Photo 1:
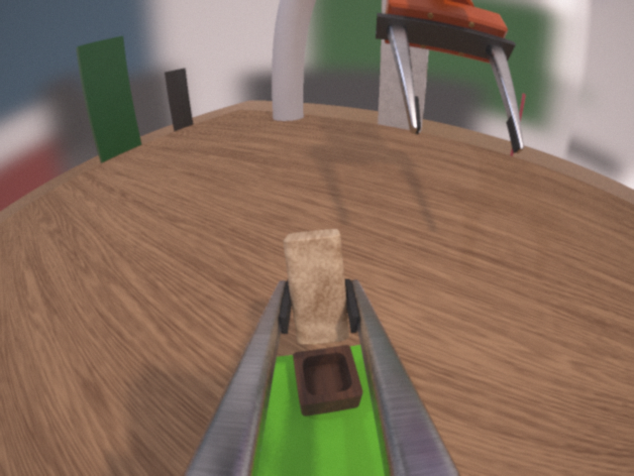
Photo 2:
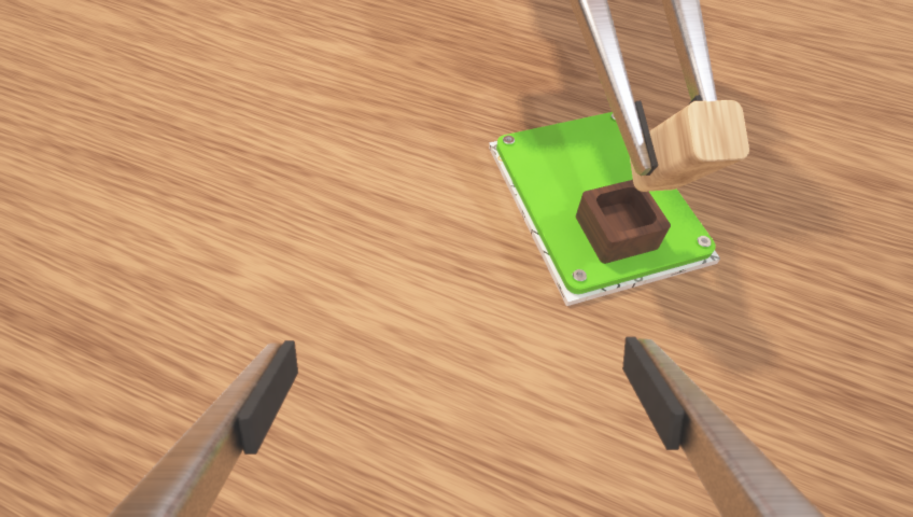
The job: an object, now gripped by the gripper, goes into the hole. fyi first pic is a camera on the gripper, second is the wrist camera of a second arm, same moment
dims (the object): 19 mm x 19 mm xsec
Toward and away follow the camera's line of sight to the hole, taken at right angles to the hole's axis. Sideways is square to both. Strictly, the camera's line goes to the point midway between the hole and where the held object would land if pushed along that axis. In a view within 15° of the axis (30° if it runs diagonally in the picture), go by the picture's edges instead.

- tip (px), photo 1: [323, 331]
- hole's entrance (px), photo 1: [326, 373]
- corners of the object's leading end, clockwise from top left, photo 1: [300, 323], [346, 319], [349, 341], [296, 345]
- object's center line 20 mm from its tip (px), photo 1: [317, 282]
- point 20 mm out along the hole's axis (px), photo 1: [327, 350]
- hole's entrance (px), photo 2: [626, 208]
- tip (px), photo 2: [654, 165]
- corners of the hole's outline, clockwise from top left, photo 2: [592, 195], [636, 185], [660, 221], [615, 233]
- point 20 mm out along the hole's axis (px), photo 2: [640, 175]
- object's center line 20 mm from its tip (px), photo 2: [685, 148]
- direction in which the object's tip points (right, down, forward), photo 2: [-0.19, 0.13, 0.97]
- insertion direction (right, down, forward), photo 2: [-0.03, 0.56, 0.83]
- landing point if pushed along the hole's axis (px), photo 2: [632, 214]
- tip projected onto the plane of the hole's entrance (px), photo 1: [323, 367]
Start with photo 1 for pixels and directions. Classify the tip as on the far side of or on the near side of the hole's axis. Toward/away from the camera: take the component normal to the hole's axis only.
far side
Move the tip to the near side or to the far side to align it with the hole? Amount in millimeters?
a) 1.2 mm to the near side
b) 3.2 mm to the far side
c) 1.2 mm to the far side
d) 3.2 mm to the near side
d
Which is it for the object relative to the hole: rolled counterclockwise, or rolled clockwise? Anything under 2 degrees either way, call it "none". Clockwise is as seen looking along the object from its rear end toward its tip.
clockwise
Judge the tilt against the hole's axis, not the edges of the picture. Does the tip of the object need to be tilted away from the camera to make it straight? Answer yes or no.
yes
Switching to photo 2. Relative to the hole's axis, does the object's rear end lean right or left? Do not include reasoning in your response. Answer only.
right
